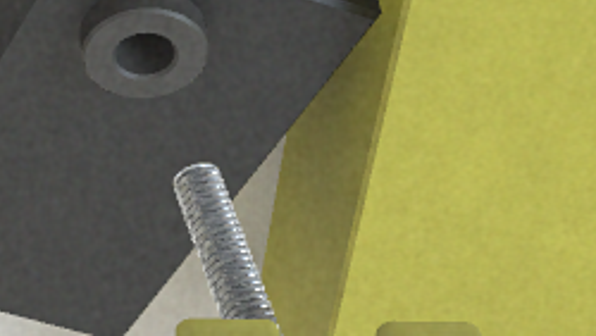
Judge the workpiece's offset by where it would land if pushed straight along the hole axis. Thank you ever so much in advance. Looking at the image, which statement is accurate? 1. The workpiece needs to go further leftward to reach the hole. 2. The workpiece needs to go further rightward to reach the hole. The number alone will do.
1
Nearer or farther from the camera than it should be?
farther
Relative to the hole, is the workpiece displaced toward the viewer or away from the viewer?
Away from the viewer
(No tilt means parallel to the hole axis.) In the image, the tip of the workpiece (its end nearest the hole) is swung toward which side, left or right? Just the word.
left
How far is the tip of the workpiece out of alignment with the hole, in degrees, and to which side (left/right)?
11 degrees, left
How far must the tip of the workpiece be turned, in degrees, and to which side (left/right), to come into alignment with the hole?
11 degrees, right
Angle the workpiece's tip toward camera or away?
away
